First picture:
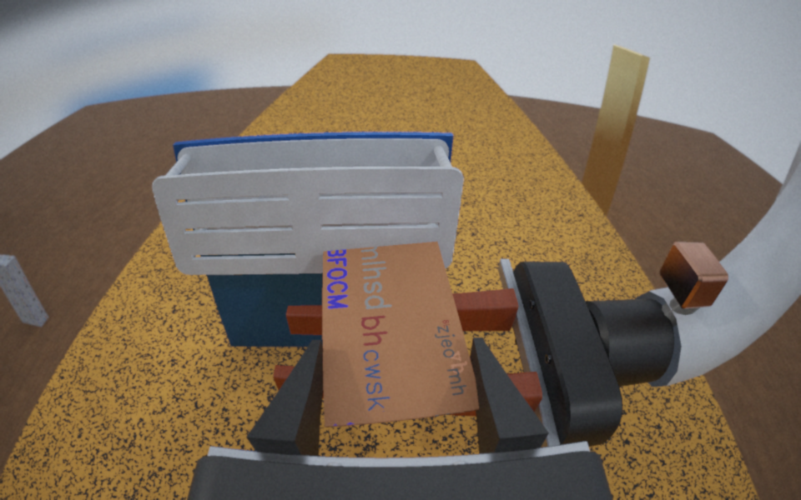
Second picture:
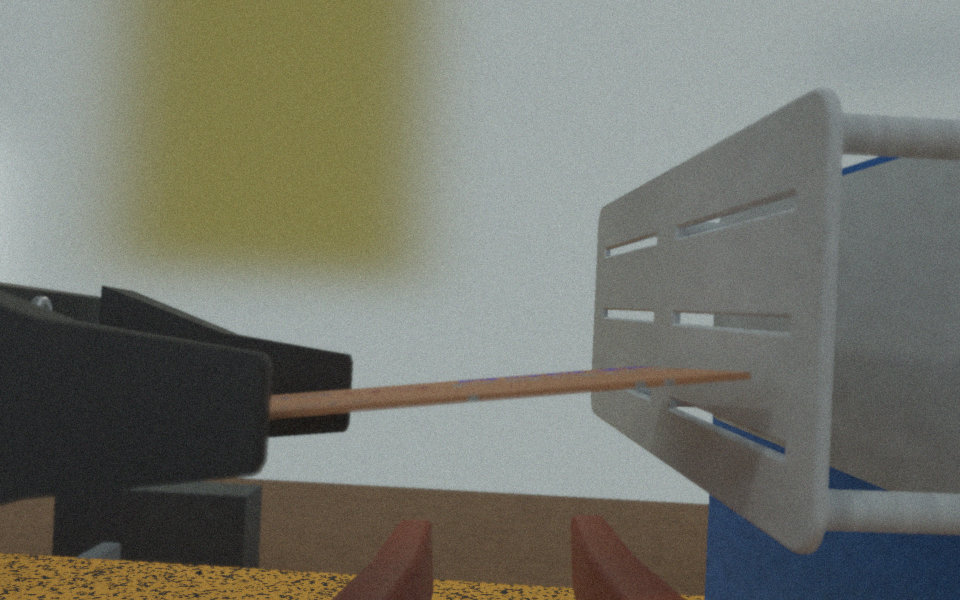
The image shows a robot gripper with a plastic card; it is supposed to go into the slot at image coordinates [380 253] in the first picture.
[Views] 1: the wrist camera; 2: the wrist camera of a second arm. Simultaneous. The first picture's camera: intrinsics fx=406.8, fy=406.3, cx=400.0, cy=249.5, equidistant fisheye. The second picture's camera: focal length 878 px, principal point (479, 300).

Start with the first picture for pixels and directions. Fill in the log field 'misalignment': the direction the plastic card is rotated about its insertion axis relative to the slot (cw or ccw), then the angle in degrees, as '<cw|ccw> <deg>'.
ccw 3
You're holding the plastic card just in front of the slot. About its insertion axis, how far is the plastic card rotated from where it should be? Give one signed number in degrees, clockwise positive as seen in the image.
-3°
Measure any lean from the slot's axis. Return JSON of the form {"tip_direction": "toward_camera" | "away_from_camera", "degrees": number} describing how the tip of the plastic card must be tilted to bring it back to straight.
{"tip_direction": "away_from_camera", "degrees": 7}
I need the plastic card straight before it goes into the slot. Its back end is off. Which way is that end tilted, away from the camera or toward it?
Away from the camera.
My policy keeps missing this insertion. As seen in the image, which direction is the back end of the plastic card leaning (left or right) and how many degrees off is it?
Right, 2 degrees
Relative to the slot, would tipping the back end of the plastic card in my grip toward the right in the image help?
No
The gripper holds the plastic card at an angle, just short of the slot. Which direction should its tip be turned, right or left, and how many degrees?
Right, 2 degrees
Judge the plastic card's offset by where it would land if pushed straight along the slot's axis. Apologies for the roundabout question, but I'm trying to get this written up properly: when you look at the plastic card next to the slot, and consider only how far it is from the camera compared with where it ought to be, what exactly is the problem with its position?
It's too close to the camera
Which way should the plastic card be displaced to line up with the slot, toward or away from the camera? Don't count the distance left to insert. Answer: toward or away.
away
